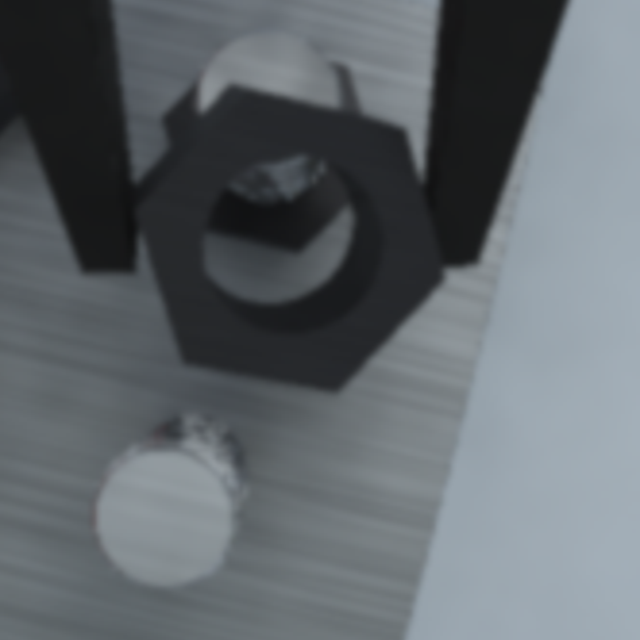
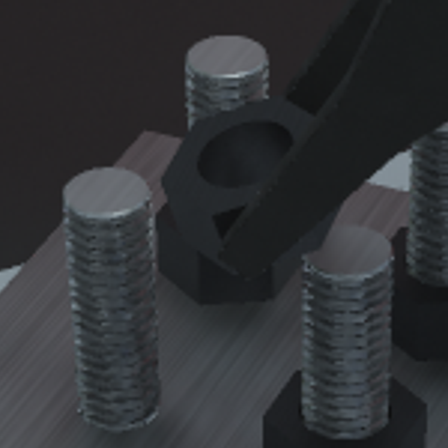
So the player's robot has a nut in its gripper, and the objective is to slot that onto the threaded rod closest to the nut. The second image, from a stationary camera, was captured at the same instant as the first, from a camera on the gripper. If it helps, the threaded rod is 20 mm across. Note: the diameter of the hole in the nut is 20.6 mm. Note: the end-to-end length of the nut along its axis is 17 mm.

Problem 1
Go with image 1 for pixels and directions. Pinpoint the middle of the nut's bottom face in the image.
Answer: (271, 222)
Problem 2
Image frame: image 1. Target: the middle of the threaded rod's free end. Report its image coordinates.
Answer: (268, 97)
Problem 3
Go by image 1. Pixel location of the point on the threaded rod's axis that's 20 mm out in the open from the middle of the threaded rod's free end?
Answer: (267, 68)
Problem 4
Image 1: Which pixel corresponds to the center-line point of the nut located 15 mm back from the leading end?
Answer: (291, 242)
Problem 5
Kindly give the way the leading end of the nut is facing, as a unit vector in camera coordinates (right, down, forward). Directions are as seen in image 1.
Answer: [-0.20, -0.28, 0.94]
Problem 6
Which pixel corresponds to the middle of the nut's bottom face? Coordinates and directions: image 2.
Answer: (266, 215)
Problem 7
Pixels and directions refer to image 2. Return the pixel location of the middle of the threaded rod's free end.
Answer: (347, 249)
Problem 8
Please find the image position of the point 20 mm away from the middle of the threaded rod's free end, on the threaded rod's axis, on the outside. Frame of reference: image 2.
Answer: (349, 168)
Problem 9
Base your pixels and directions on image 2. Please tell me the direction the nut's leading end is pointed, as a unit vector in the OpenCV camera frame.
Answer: [0.29, 0.63, 0.72]
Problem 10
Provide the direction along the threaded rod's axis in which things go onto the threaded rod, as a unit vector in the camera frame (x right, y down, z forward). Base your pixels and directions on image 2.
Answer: [0.03, 0.74, 0.68]
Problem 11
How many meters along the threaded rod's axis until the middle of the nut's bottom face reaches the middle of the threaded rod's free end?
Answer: 0.007 m
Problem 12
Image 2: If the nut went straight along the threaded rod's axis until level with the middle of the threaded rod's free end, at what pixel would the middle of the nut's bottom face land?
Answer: (267, 243)
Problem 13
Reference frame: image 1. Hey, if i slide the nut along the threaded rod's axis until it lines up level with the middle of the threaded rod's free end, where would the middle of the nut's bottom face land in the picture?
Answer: (271, 227)
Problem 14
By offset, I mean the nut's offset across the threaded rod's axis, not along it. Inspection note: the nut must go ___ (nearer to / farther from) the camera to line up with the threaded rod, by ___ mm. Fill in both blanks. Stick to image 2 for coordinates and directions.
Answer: Nearer to, 2 mm
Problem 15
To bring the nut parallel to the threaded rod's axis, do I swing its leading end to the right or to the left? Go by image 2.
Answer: left
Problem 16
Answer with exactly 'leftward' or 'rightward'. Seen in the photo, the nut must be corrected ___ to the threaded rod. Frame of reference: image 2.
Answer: rightward
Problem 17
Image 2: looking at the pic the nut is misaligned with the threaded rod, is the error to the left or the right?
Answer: to the left
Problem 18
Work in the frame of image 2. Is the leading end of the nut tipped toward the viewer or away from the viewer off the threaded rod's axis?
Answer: away
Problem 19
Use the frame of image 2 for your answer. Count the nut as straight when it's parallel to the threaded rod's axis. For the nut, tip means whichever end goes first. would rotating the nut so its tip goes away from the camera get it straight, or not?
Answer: no
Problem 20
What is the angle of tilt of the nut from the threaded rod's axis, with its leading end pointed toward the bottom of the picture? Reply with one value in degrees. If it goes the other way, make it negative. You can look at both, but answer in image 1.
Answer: -13
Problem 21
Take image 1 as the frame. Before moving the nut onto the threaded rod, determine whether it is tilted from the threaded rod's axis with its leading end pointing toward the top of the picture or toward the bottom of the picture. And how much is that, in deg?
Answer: up, 13 deg
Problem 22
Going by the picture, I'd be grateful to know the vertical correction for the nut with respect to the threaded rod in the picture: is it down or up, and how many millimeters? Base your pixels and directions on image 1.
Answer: Up, 17 mm
